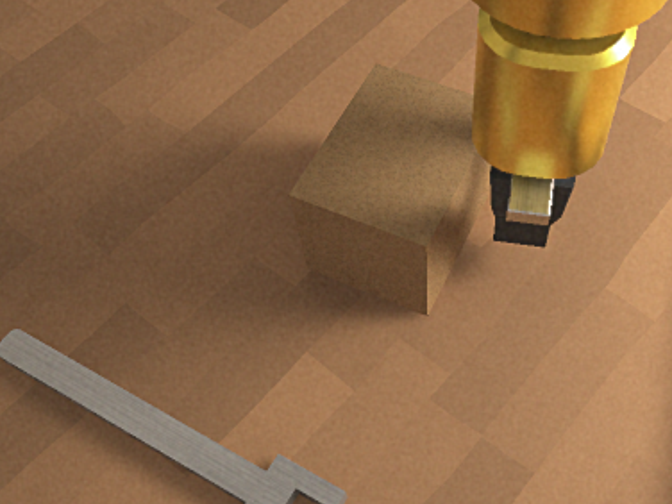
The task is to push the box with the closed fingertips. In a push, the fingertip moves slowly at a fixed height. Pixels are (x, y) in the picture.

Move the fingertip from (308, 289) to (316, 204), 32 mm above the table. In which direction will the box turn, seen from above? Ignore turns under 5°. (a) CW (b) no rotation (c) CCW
a
